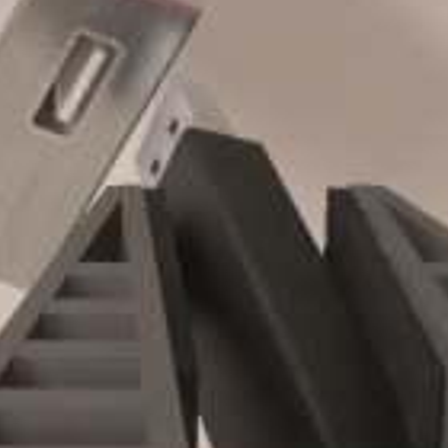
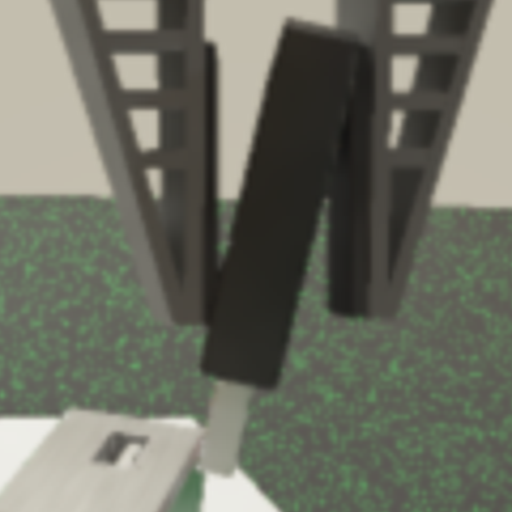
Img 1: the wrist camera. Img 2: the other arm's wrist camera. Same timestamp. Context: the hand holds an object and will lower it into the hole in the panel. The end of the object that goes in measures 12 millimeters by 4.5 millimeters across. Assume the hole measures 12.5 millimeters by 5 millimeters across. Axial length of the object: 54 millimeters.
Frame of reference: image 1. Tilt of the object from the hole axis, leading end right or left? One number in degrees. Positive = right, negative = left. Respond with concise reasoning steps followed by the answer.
Leading end at (170, 122)
30 mm back along its center line: (250, 306)
If it were straight, that would be at (218, 297)
The difference has a component of 30.5 px right
At about 10.97 px/mm, that's 30.5 / 10.97 = 2.8 mm
Its tail end leans asin(2.8 / 30) = 5° that way, so its leading end points left
=> -5
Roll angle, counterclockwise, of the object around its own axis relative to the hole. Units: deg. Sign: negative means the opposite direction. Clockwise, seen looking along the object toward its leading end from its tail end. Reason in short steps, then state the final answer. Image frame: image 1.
Across its leading end, its midline runs from (152, 117) to (187, 126)
Matched to the hole, that would run from (153, 116) to (186, 128)
So it's rolled about 6° counterclockwise
=> 6
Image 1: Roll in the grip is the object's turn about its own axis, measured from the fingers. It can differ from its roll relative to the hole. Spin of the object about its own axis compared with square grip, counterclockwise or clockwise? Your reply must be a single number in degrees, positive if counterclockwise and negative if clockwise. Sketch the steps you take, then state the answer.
Across its leading end, its midline runs from (152, 117) to (187, 126)
Square in the fingers, that would run from (150, 124) to (189, 120)
So it's rolled about 21° clockwise
=> -21
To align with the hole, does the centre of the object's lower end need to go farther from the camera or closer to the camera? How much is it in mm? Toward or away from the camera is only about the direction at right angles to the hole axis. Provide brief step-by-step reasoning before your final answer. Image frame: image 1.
Image 1: leading end at (170, 122), hole at (74, 87)
Image 2: leading end at (217, 459), hole at (121, 449)
Let g be the gap along the axis, d the offset away from image 1's camera, and s the offset to the right in image 1
s ≈ 9.7 mm
In image 1 it looks 5.5 mm out along the axis: 0.5 g + 0.86 d - 0.06 s = 5.5
In image 2 it looks -0.2 mm out along the axis: 0.95 g - 0.29 d + 0.15 s = -0.2
Solving: g = 0.4 mm, d = 6.9 mm
=> closer, 6.9 mm
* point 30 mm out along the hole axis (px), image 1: (99, 256)
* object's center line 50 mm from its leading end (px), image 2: (314, 61)
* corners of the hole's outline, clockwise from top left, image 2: (111, 431), (151, 437), (130, 468), (89, 461)
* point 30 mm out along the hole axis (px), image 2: (144, 210)
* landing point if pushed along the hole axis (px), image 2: (217, 462)
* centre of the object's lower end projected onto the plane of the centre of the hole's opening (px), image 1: (169, 120)
